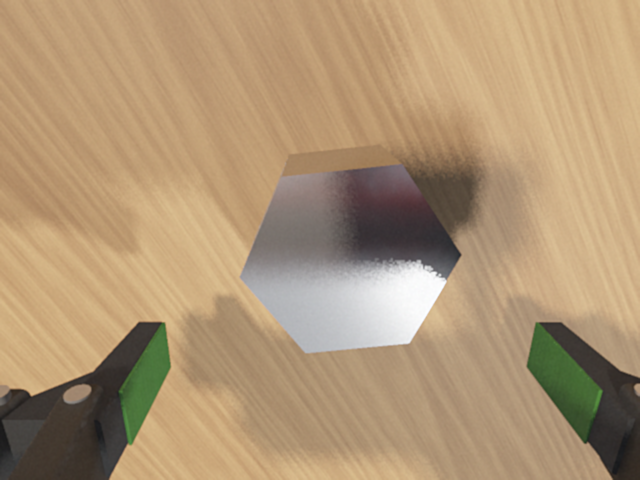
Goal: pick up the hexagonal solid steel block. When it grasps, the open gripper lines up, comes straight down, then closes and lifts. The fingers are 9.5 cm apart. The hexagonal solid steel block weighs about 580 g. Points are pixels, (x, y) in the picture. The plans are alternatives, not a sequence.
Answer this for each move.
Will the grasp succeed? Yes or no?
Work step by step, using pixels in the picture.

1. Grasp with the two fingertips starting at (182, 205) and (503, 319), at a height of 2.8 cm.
Way in: clear.
The fingers overlap it by 0.6 cm from their tips.
Width at the pads: 4.9 cm
Once gripped, the pads press on it head-on.
Weight: about 580 g
Center of mass: (345, 242), 0.2 cm horizontally from the middle of where it's gripped
The pads can hold that.
Answer: Yes

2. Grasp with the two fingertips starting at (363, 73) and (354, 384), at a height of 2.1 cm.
Way in: clear.
The fingers overlap it by 1.4 cm from their tips.
Width at the pads: 5.1 cm
Once gripped, the pads press on it about 5° from head-on.
Weight: about 580 g
Center of mass: (345, 242), 0.4 cm horizontally from the middle of where it's gripped
The pads can hold that.
Answer: Yes

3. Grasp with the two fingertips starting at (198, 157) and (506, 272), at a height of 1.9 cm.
Way in: clear.
The fingers overlap it by 1.5 cm from their tips.
Width at the pads: 4.9 cm
Once gripped, the pads press on it head-on.
Weight: about 580 g
Center of mass: (345, 242), 1.0 cm horizontally from the middle of where it's gripped
The pads can hold that.
Answer: Yes

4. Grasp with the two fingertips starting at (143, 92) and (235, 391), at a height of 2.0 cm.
Way in: clear.
Between the pads: nothing. They close 0.8 cm to the side of it.
Answer: No

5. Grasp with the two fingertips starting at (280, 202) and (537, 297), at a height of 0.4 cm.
Way in: a finger hits the hexagonal solid steel block at (279, 209).
Answer: No

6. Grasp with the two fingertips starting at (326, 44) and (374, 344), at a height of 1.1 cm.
Way in: clear.
The fingers overlap it by 2.3 cm from their tips.
Width at the pads: 4.9 cm
Once gripped, the pads press on it head-on.
Weight: about 580 g
Center of mass: (345, 242), 0.4 cm horizontally from the middle of where it's gripped
The pads can hold that.
Answer: Yes

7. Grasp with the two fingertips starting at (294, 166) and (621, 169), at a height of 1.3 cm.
Way in: a finger hits the hexagonal solid steel block at (288, 175).
Answer: No

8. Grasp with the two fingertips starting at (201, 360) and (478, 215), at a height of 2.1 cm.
Way in: clear.
The fingers overlap it by 1.3 cm from their tips.
Width at the pads: 5.0 cm
Once gripped, the pads press on it head-on.
Weight: about 580 g
Center of mass: (345, 242), 1.0 cm horizontally from the middle of where it's gripped
The pads can hold that.
Answer: Yes
